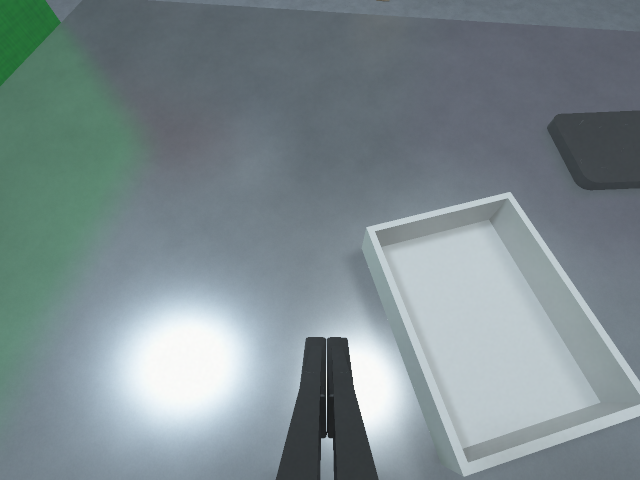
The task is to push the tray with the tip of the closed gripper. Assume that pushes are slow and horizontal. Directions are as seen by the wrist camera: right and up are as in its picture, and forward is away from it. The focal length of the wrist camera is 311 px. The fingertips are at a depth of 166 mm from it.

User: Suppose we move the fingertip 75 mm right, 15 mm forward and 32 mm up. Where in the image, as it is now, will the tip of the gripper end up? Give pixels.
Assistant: (454, 289)

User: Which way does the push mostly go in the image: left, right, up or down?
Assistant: right

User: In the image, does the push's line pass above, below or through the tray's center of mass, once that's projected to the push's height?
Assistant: Above it

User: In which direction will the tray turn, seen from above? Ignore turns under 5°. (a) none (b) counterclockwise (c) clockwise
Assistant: c
